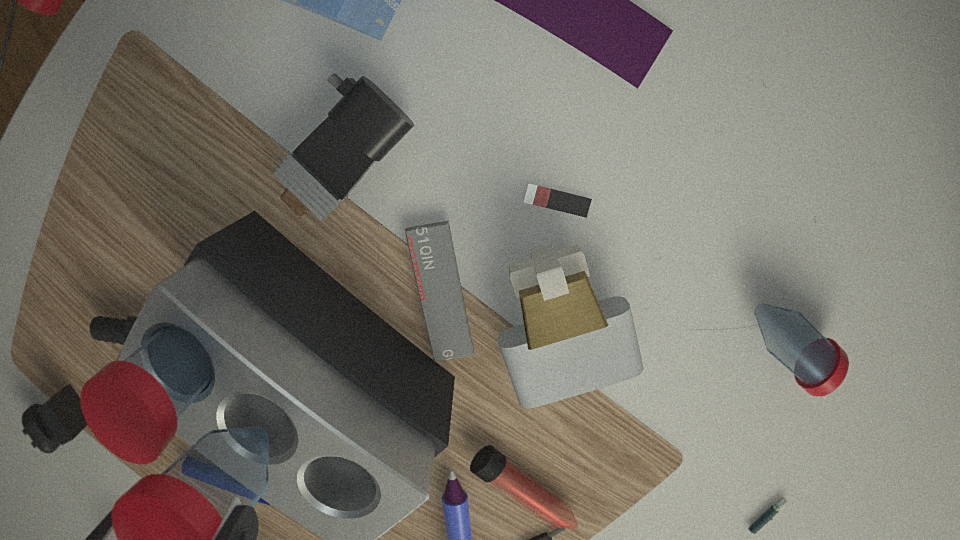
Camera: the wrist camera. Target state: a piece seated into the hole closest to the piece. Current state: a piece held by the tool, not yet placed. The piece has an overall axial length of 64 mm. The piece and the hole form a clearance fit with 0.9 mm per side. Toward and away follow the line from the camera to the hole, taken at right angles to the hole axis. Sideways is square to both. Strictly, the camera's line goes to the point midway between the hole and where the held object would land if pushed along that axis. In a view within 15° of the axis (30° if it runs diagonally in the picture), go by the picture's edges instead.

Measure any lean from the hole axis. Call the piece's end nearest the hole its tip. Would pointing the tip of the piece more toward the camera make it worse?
No
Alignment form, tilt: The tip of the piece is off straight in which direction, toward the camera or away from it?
The tip is off straight by 7° away from the camera.
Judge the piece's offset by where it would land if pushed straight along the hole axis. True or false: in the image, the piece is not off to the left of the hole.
True
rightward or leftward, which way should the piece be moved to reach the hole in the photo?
leftward
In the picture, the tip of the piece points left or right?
right
